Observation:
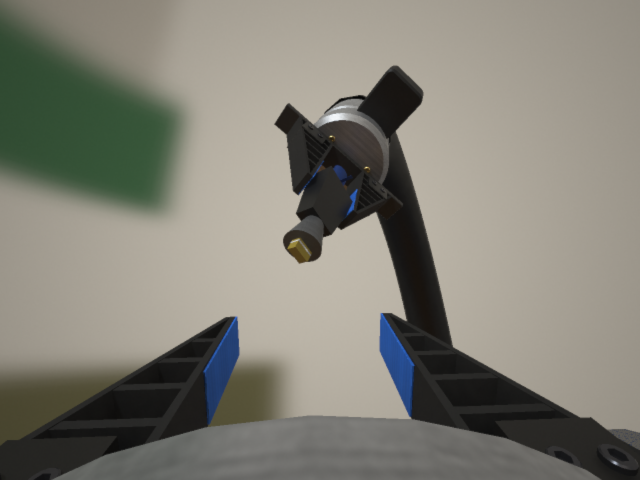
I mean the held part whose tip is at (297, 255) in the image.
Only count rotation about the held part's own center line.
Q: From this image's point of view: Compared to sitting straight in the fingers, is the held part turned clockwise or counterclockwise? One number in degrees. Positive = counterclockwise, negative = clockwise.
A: -21
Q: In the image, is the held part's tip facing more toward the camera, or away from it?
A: Toward
